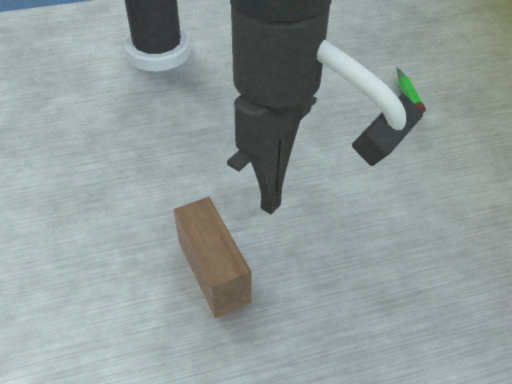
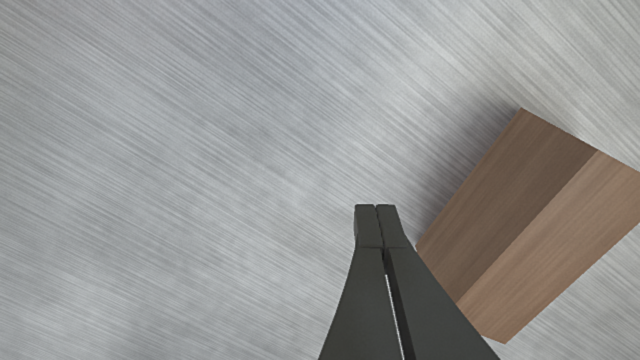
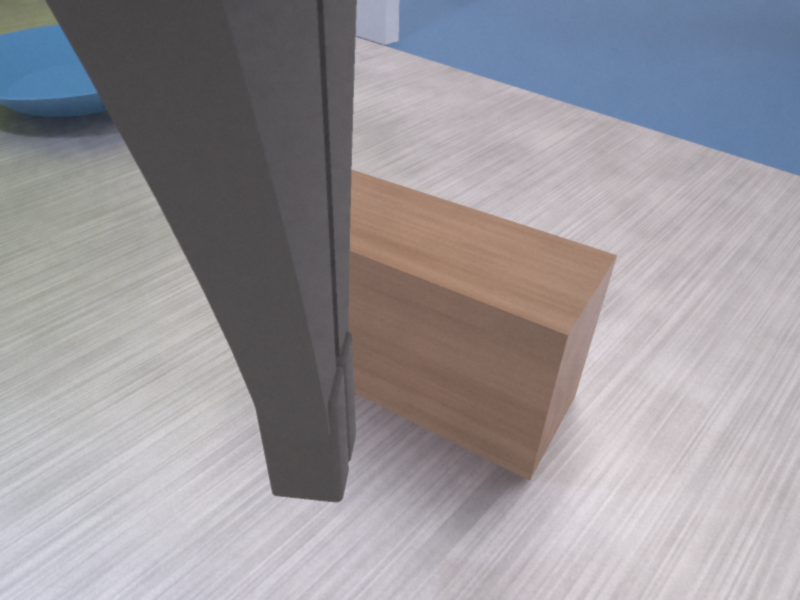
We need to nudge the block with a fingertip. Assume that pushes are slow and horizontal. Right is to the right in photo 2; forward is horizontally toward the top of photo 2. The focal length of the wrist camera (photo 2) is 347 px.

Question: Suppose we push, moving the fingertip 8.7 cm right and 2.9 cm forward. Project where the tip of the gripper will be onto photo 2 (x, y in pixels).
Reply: (613, 155)

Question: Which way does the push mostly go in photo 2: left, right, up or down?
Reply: right

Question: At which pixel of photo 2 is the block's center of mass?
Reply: (513, 225)

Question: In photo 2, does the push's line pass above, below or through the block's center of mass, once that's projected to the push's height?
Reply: Above it

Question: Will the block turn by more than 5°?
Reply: Yes
